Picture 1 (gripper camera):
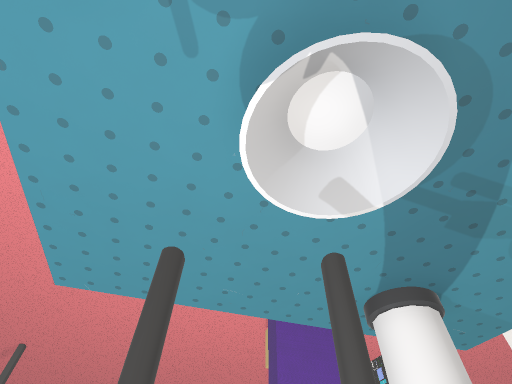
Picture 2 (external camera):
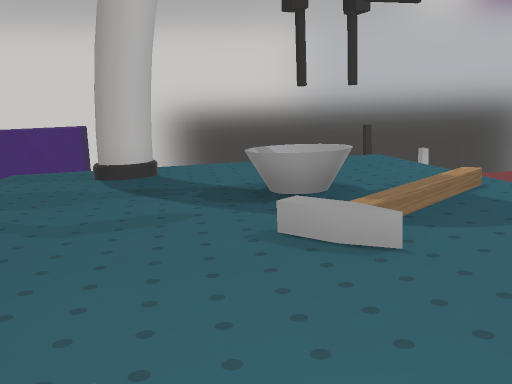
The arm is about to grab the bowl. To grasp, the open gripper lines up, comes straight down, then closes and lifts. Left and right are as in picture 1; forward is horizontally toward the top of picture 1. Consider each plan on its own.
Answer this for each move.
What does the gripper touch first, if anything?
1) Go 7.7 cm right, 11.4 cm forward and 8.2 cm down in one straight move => Nothing
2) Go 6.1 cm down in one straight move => Nothing
